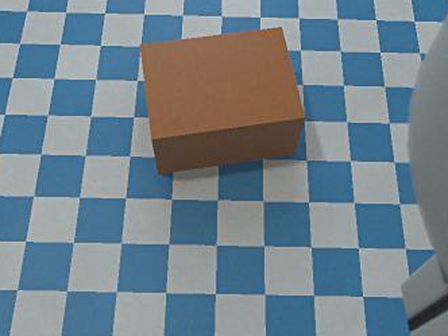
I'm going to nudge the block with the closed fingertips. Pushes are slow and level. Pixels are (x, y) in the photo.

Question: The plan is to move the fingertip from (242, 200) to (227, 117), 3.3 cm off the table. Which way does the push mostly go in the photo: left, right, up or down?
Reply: up

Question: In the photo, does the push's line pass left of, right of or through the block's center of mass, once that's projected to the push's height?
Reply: Through it

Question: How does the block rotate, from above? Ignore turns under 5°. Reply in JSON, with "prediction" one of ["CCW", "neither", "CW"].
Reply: {"prediction": "neither"}
